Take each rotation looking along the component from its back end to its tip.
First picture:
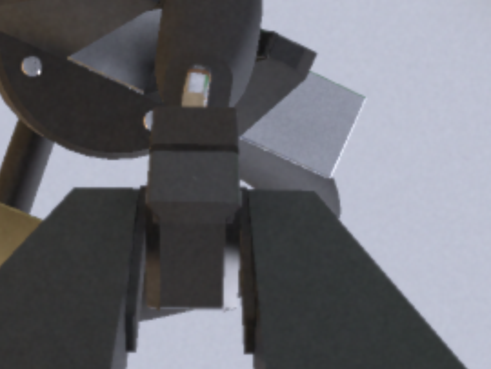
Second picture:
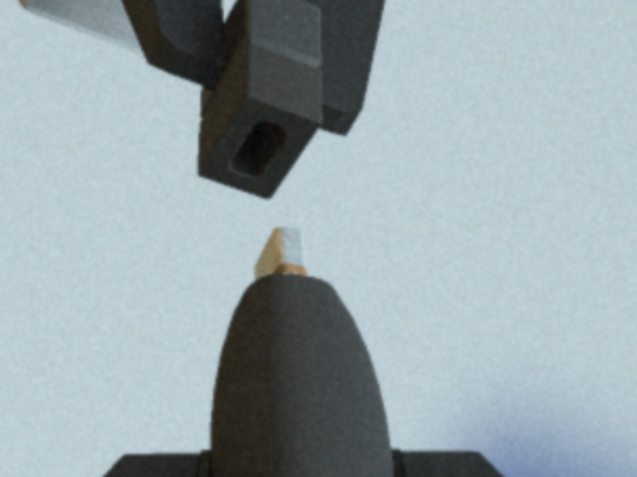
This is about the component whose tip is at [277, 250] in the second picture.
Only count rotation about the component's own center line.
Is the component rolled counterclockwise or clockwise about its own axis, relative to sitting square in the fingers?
Clockwise

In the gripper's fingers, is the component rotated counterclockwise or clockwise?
Clockwise
